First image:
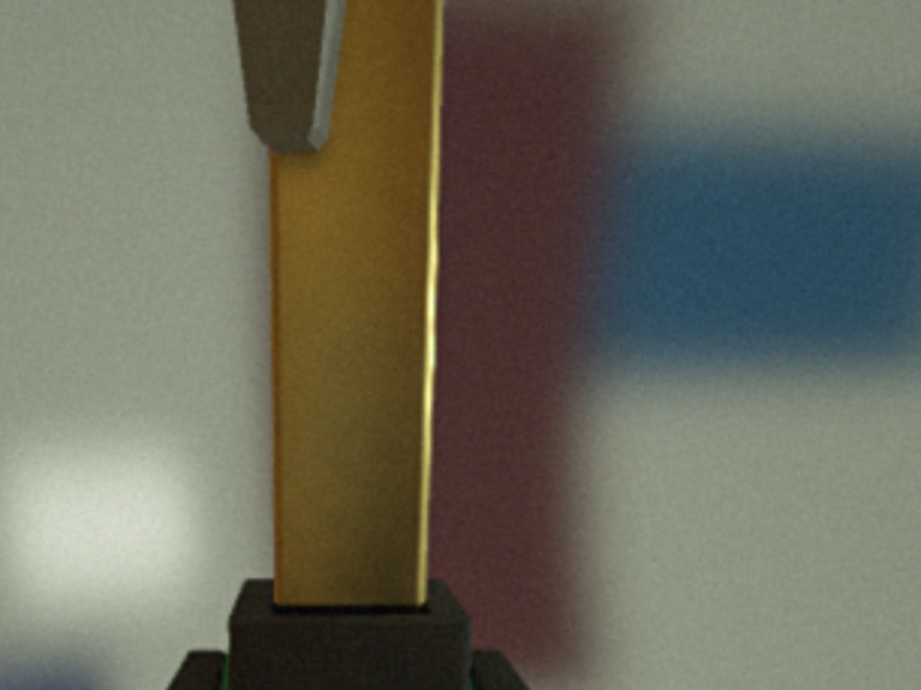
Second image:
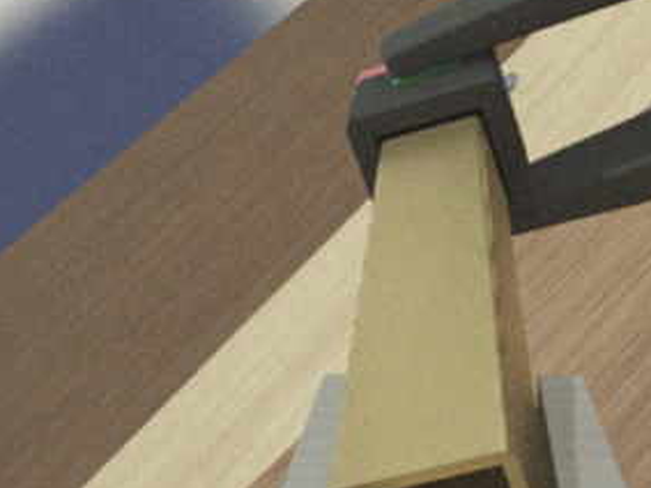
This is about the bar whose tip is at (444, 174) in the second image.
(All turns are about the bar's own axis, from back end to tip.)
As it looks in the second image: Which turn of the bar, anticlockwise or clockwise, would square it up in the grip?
clockwise
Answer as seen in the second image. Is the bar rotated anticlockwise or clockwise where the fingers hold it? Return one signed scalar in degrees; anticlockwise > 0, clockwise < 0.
17
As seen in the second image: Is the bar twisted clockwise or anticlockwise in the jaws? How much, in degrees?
anticlockwise, 17°
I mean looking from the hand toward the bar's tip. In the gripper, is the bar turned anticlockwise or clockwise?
anticlockwise
